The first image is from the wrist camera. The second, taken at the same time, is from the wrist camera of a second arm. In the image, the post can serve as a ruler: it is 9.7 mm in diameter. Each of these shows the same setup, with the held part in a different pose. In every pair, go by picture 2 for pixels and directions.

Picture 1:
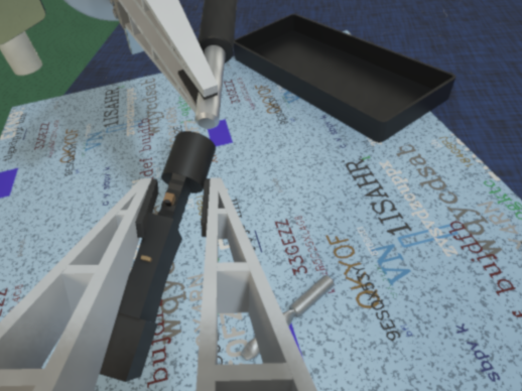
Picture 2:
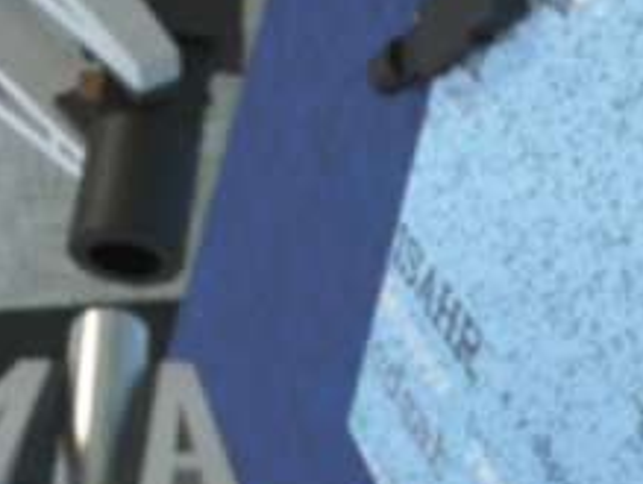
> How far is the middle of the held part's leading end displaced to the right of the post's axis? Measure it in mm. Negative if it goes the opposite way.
1

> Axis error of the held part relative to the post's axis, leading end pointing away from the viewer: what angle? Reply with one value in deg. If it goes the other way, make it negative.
12
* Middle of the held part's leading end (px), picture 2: x=125, y=259
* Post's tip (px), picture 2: x=110, y=323

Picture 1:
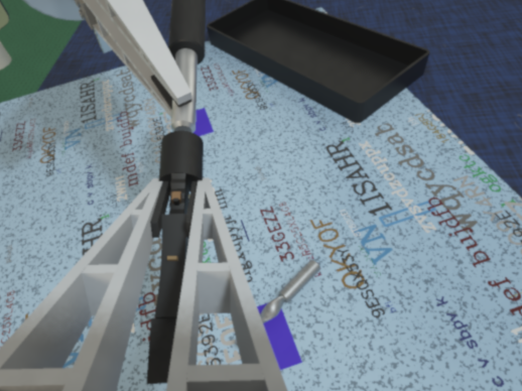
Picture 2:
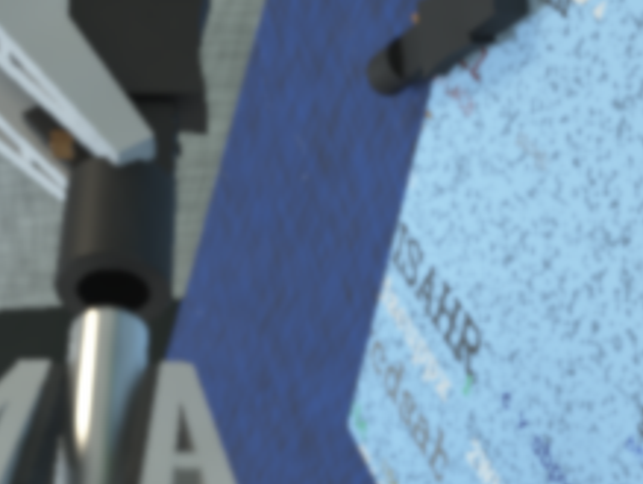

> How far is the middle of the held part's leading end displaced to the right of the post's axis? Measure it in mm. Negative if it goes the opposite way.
0

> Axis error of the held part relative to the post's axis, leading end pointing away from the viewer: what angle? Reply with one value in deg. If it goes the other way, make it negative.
0
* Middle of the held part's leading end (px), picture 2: x=113, y=292
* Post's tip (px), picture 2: x=110, y=323

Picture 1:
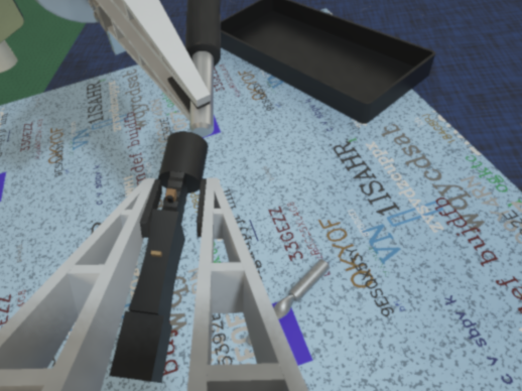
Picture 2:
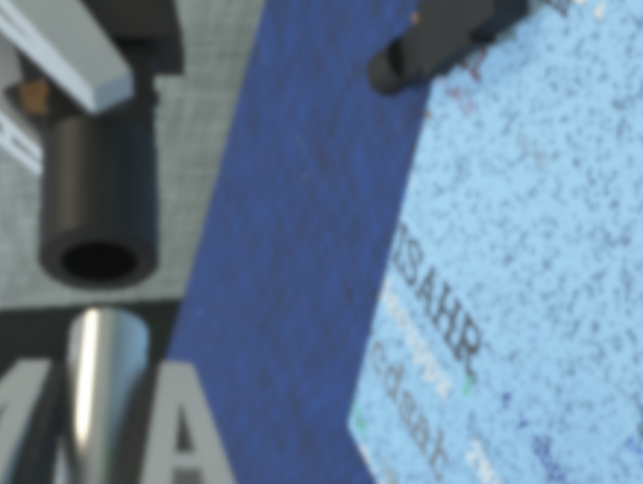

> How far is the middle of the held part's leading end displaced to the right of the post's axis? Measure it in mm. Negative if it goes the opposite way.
-2

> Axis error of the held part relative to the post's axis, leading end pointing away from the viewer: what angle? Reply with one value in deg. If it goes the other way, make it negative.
7
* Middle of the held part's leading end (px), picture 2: x=99, y=262
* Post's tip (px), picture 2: x=110, y=323

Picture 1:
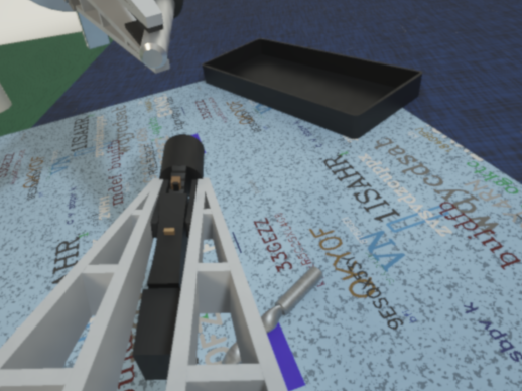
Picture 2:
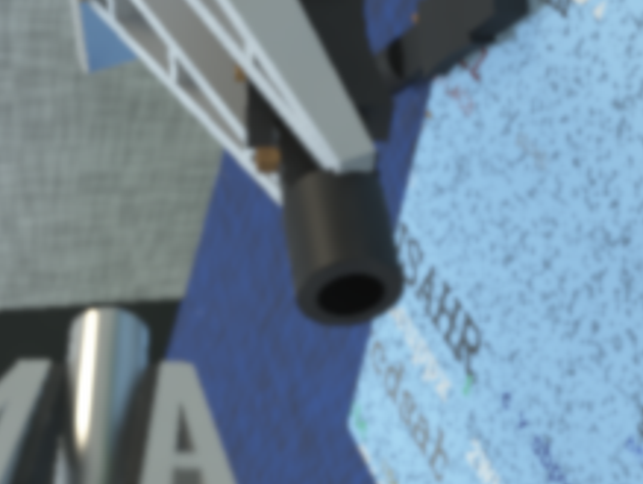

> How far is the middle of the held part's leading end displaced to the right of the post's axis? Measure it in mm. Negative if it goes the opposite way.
33

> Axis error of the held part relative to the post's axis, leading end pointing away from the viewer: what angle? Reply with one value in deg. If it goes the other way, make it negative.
0
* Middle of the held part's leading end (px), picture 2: x=350, y=295
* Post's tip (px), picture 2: x=110, y=323
